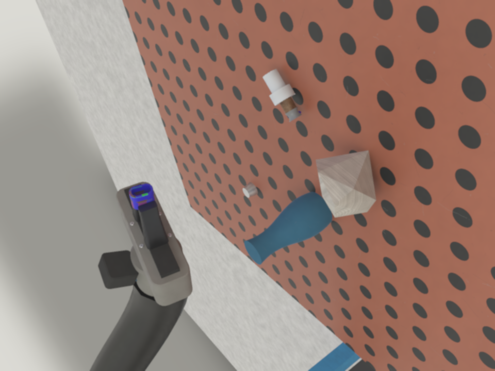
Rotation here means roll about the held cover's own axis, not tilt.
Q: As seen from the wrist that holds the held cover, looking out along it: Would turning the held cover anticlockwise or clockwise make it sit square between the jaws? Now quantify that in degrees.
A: Clockwise, 5.5 deg
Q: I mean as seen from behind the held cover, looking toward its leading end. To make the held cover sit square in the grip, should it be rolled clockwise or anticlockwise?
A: Clockwise
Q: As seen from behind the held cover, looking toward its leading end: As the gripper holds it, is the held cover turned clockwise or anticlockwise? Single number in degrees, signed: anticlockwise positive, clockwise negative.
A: 5.5
